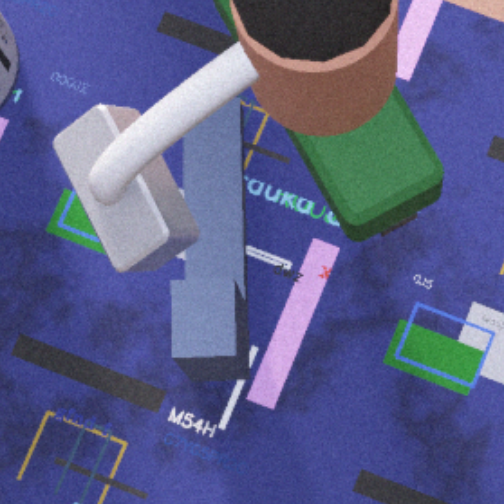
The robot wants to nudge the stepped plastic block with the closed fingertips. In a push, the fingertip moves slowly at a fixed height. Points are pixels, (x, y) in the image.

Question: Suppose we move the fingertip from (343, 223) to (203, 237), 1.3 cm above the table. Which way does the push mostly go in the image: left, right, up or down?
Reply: left

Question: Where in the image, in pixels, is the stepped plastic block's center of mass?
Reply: (213, 273)

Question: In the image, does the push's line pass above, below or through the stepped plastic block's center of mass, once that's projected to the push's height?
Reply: Above it

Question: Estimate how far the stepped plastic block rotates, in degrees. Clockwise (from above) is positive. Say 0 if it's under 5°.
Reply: -23
